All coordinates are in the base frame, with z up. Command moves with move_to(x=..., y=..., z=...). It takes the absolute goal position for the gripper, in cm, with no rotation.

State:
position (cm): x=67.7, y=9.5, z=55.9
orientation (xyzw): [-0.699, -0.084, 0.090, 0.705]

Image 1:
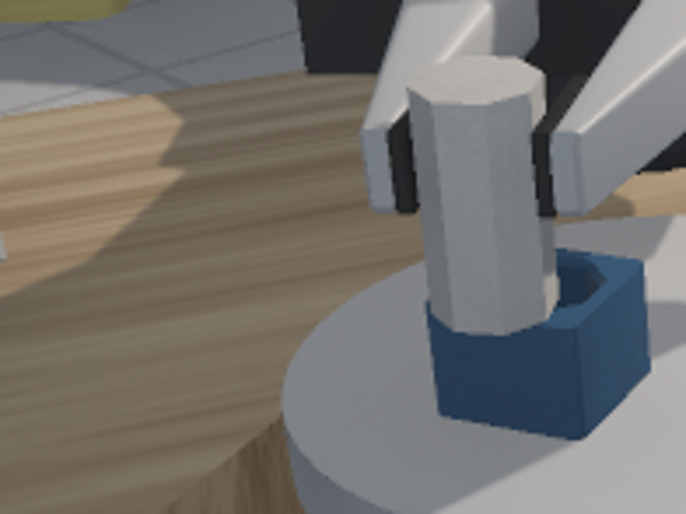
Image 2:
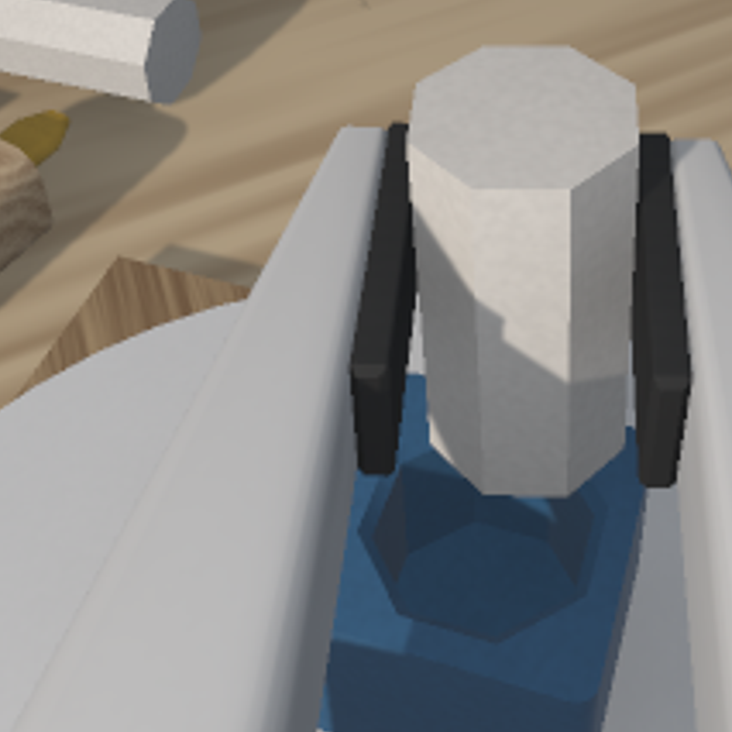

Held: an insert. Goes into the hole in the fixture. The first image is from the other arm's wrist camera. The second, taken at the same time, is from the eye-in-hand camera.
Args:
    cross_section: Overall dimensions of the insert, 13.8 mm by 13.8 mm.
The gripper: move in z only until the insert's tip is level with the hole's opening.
move_to(x=67.7, y=9.5, z=55.8)
